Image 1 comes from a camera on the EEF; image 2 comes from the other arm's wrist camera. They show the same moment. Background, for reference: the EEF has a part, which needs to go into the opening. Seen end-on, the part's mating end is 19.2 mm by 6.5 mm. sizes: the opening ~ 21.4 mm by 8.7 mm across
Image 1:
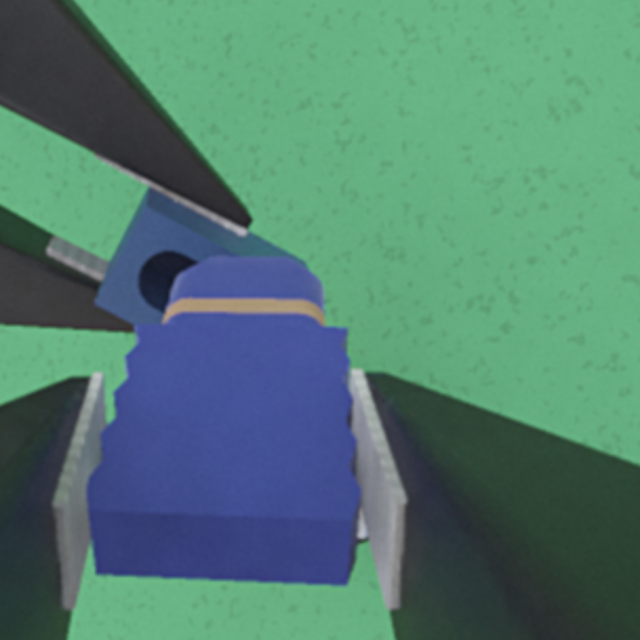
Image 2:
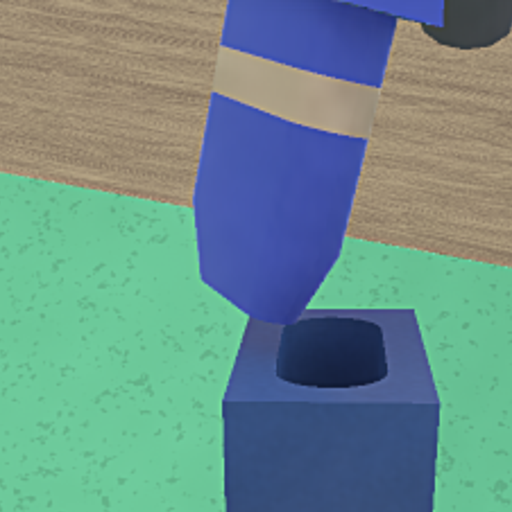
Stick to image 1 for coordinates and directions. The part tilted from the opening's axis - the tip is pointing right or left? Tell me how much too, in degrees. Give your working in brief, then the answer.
Tip at (250, 271)
50 mm back along its center line: (223, 508)
If it were straight, that would be at (285, 411)
The difference has a component of 58.1 px left
At about 11.56 px/mm, that's 58.1 / 11.56 = 5.0 mm
Its tail end leans asin(5.0 / 50) = 6° that way, so its tip points right
=> Right, 6°

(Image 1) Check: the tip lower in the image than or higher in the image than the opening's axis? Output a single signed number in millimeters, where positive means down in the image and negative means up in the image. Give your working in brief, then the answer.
Tip at (250, 271), opening at (210, 303)
Gap along the axis ≈ 3.6 mm
Pushed straight in, it lands at (248, 265)
Its miss has a component of 37.8 px up in the image
Scale that way ≈ 7.13 px/mm
Offset = 37.8 / 7.13 = 5.3 mm
=> -5.3

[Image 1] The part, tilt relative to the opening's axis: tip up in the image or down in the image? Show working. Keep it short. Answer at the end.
Tip at (250, 271)
50 mm back along its center line: (223, 508)
If it were straight, that would be at (285, 411)
The difference has a component of 103.5 px down in the image
At about 10.54 px/mm, that's 103.5 / 10.54 = 9.8 mm
Its tail end leans asin(9.8 / 50) = 11° that way, so its tip points up in the image
=> Up

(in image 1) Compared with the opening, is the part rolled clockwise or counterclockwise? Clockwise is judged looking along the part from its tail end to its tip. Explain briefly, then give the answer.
Across its tip, its midline runs from (201, 271) to (299, 272)
Matched to the opening, that would run from (206, 248) to (292, 294)
So it's rolled about 30° counterclockwise
=> Counterclockwise

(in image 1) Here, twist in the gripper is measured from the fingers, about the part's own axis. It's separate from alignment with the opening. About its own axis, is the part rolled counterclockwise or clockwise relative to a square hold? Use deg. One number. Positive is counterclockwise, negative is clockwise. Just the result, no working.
0
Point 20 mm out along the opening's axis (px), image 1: (213, 348)
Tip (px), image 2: (246, 299)
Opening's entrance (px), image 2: (331, 348)
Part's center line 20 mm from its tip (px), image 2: (301, 37)
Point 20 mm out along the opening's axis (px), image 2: (336, 83)
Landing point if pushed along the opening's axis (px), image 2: (247, 341)
